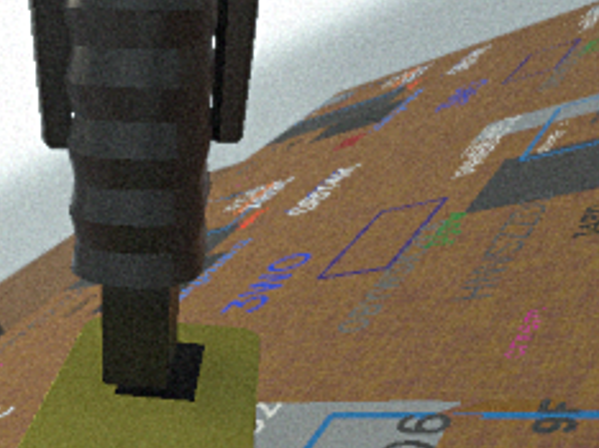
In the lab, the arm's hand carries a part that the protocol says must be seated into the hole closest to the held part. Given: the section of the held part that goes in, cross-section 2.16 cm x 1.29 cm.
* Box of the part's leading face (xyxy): [104, 341, 175, 389]
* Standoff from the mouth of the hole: 0.6 mm
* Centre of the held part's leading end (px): (142, 364)
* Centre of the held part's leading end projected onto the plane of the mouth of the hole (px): (142, 366)
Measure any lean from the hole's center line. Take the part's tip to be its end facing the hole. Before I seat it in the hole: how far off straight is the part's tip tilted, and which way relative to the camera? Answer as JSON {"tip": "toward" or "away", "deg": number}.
{"tip": "toward", "deg": 3}
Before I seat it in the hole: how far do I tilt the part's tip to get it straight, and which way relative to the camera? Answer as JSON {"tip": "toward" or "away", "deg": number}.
{"tip": "away", "deg": 3}
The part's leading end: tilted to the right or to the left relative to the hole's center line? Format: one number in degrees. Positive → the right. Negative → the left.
0
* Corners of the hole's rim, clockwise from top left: (135, 338), (205, 344), (194, 401), (113, 394)
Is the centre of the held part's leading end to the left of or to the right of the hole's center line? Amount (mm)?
Left, 4.3 mm
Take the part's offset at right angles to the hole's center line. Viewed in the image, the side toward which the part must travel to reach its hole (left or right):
Right
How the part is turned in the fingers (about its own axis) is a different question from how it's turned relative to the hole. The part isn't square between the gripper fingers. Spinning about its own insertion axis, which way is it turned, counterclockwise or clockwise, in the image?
clockwise
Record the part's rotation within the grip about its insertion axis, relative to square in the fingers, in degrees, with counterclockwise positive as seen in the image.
-24°
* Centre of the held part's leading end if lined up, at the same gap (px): (162, 365)
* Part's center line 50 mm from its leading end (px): (145, 118)
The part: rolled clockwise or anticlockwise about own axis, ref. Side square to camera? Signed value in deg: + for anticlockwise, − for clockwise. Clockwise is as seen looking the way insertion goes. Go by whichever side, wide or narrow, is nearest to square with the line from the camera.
-8
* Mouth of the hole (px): (162, 367)
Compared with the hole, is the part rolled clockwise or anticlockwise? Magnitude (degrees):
Anticlockwise, 2°
